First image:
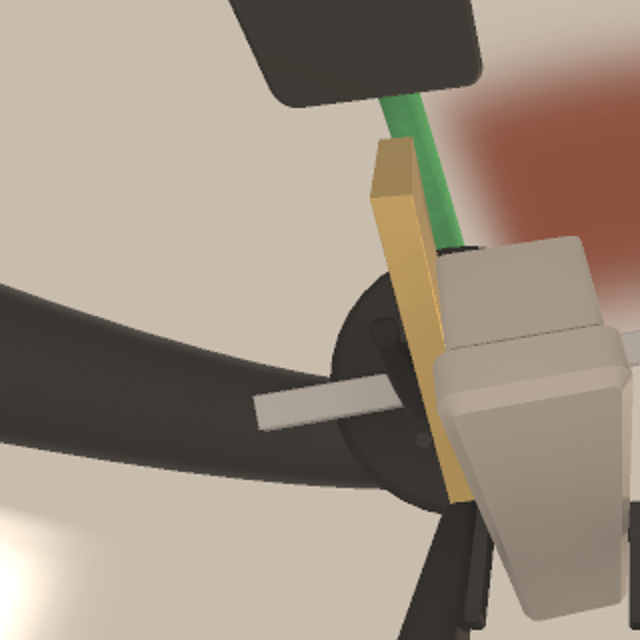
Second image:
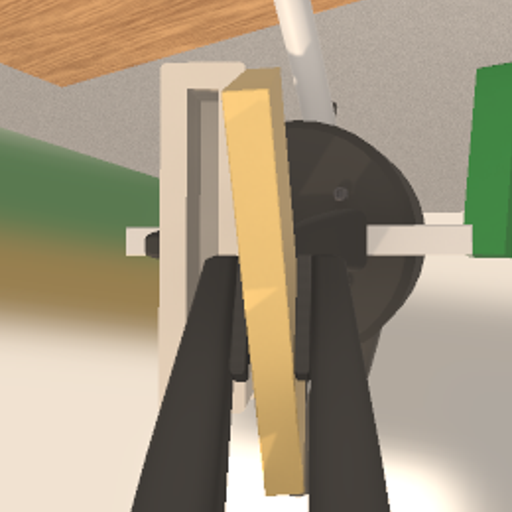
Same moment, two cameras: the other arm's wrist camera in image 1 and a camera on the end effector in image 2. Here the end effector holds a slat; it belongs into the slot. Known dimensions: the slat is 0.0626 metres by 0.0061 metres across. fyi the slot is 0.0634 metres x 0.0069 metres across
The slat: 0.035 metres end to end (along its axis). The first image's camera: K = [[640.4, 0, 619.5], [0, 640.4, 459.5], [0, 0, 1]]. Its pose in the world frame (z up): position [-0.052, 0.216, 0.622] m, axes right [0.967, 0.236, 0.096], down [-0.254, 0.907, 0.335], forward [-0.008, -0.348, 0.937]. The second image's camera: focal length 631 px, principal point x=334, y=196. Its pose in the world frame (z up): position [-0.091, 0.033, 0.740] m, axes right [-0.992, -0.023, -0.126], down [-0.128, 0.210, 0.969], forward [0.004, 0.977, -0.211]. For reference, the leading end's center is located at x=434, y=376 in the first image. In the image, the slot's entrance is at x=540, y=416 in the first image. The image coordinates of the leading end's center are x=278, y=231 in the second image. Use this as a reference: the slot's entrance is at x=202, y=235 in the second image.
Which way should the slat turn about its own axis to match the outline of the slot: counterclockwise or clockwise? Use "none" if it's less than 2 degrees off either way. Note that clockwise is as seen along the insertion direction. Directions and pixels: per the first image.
Clockwise

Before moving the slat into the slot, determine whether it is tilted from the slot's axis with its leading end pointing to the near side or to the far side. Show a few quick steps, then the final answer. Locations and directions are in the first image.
Leading end at x=434, y=376
30 mm back along its center line: x=431, y=302
If it were straight, that would be at x=423, y=261
The difference has a component of 36.6 px to the far side
At about 3.72 px/mm, that's 36.6 / 3.72 = 9.8 mm
Its back end leans asin(9.8 / 30) = 19° that way, so its leading end points to the near side
=> Near side

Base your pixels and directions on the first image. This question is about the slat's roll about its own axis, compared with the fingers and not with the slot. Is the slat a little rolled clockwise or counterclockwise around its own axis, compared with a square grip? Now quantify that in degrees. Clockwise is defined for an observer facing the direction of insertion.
3 degrees counterclockwise
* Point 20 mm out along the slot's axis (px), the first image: x=524, y=330
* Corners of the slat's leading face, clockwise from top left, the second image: x=246, y=69, x=280, y=66, x=305, y=371, x=276, y=374
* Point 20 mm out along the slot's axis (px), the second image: x=179, y=236
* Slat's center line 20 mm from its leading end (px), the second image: x=272, y=271
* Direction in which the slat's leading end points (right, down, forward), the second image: [-0.04, -0.28, 0.96]
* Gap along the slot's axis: 12.1 mm
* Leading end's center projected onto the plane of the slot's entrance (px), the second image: x=282, y=231
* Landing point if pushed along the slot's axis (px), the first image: x=440, y=431
